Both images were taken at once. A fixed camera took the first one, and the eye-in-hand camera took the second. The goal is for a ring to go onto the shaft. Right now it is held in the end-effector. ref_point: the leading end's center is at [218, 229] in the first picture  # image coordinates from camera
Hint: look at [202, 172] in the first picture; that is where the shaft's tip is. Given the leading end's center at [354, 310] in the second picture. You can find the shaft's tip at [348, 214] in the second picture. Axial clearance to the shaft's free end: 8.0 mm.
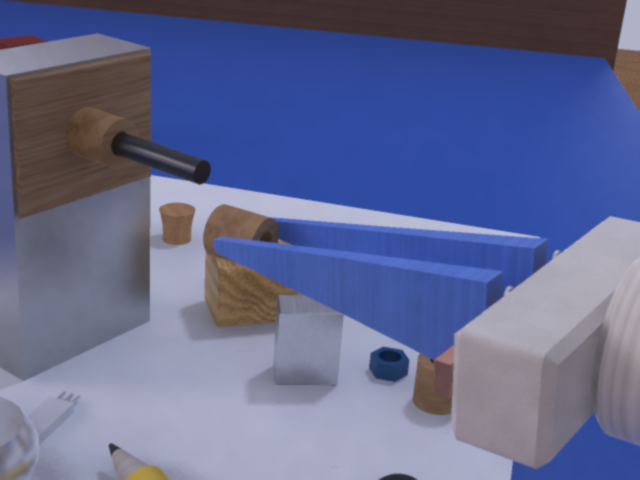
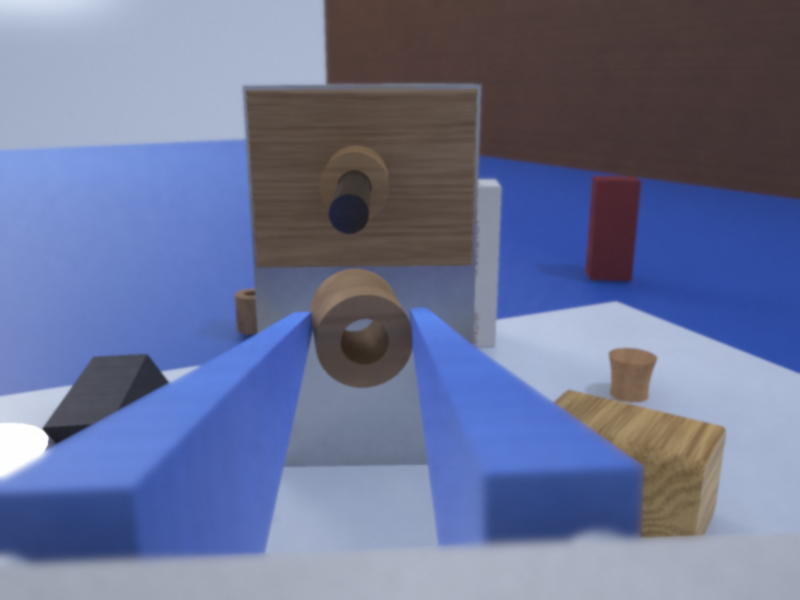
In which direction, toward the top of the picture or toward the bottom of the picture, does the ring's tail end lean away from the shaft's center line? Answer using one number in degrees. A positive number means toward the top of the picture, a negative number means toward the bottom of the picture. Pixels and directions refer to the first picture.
+3
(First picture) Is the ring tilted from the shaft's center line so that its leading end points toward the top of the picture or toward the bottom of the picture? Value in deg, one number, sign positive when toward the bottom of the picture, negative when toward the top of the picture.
+3
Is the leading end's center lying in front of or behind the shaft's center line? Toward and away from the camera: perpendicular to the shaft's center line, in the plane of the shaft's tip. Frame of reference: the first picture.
behind
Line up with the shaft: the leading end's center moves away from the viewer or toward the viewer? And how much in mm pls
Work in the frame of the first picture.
11 mm toward
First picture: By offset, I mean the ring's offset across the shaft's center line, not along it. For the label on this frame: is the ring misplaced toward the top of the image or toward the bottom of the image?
Bottom
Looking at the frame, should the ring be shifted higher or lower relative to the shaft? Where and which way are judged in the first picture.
Higher
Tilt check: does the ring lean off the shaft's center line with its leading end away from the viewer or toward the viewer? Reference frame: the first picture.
toward
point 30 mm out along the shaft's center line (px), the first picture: [262, 193]
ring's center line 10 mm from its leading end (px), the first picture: [239, 236]
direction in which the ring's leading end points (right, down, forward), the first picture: [-0.87, -0.26, 0.42]
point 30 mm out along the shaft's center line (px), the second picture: [343, 240]
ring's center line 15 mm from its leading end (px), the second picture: [361, 332]
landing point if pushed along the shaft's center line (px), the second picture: [355, 301]
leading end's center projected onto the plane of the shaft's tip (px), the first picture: [202, 223]
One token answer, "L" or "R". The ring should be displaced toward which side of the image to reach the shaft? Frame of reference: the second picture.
L
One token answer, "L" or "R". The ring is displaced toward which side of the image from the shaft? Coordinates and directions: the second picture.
R
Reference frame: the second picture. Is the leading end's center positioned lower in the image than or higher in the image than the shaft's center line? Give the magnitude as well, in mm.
22 mm lower
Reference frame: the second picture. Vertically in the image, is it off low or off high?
Low
